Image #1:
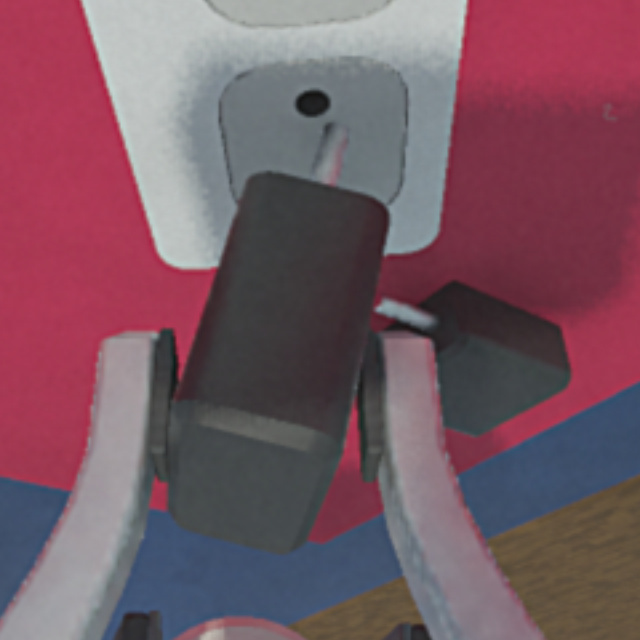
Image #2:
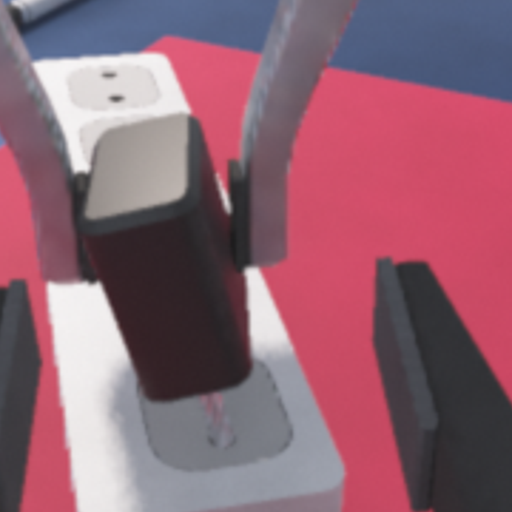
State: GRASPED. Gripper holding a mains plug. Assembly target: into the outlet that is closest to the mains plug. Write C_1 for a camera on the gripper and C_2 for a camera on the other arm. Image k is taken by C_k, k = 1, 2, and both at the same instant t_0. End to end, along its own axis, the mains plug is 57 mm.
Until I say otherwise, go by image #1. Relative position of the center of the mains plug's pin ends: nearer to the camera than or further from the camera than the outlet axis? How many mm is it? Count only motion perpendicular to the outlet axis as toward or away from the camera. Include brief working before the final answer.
Image #1: tip at (326, 175), outlet at (315, 150)
Image #2: tip at (223, 409), outlet at (212, 407)
Let g be the gap along the axis, d the offset away from image #1's camera, and s the offset to the right in image #1
s ≈ 1.5 mm
In image #1 it looks 4.0 mm out along the axis: 0.71 g + 0.7 d - 0.01 s = 4.0
In image #2 it looks -0.4 mm out along the axis: 0.76 g - 0.63 d + 0.14 s = -0.4
Solving: g = 2.1 mm, d = 3.6 mm
Answer: 3.6 mm further

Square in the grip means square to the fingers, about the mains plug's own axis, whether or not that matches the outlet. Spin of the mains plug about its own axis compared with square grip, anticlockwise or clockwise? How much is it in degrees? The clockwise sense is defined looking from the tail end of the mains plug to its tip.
6° clockwise

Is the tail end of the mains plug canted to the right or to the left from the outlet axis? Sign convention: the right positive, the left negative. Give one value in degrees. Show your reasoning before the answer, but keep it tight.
Tip at (326, 175)
50 mm back along its center line: (254, 448)
If it were straight, that would be at (350, 462)
The difference has a component of 94.9 px to the left
At about 7.71 px/mm, that's 94.9 / 7.71 = 12.3 mm
Its tail end leans asin(12.3 / 50) = 14° that way, so its tip points to the right
Answer: -14

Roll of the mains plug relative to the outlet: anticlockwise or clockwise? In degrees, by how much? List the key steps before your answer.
Across its tip, its midline runs from (314, 171) to (339, 178)
Matched to the outlet, that would run from (313, 173) to (339, 176)
So it's rolled about 11° clockwise
Answer: 11° clockwise

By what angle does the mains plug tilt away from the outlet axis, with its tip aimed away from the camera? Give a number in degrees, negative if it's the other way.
3

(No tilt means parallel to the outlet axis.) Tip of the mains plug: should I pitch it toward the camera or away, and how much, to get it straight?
Toward, 3°

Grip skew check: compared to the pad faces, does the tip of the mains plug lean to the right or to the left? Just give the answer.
Right

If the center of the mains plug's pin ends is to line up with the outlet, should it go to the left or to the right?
Left

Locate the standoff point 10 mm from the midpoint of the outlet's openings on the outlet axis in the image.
(318, 198)

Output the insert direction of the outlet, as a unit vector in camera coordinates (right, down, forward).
[-0.03, -0.86, 0.51]

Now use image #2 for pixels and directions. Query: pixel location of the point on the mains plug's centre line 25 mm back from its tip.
(190, 309)

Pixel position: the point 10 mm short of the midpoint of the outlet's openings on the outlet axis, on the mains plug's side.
(212, 368)

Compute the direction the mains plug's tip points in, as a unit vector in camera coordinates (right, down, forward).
[0.23, 0.80, 0.55]

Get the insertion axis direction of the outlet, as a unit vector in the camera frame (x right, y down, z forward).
[-0.02, 0.83, 0.55]

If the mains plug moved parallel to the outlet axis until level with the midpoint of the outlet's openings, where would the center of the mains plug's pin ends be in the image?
(223, 417)

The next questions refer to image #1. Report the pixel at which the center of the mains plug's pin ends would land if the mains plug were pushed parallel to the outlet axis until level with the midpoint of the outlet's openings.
(325, 165)

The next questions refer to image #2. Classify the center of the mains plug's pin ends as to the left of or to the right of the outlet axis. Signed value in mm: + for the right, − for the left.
2.2

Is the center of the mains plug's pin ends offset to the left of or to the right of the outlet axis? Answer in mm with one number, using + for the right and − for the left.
2.2

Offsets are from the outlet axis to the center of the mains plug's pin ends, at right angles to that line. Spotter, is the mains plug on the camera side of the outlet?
Yes
